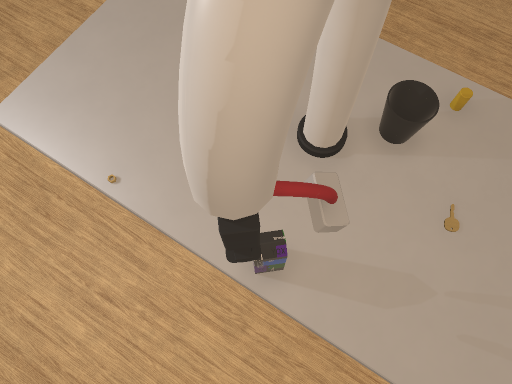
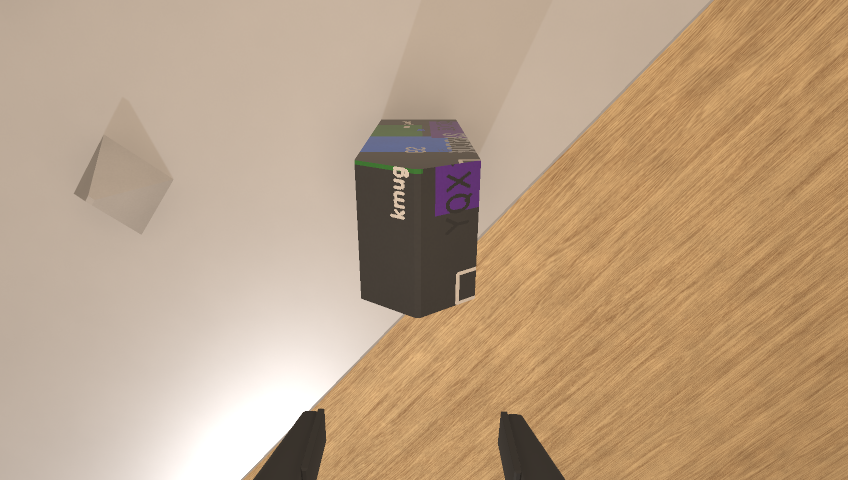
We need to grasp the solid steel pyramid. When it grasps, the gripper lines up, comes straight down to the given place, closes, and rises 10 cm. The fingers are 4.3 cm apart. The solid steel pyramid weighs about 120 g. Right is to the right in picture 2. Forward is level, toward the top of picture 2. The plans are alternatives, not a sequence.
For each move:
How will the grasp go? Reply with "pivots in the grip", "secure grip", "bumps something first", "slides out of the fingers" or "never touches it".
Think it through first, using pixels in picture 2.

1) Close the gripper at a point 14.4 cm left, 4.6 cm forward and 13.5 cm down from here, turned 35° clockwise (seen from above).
Open fingertips: [72, 120] and [157, 173]
Their height above the table: 1.7 cm
Way in: clear.
Between the pads: nothing. They close 1.3 cm to the side of it.
Answer: never touches it

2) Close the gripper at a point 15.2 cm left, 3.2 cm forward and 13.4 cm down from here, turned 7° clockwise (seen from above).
Open fingertips: [58, 169] and [149, 183]
Their height above the table: 1.8 cm
Way in: clear.
The fingers overlap it by 0.6 cm from their tips.
They meet a corner or a slope.
That's too steep for friction to hold.
Answer: slides out of the fingers
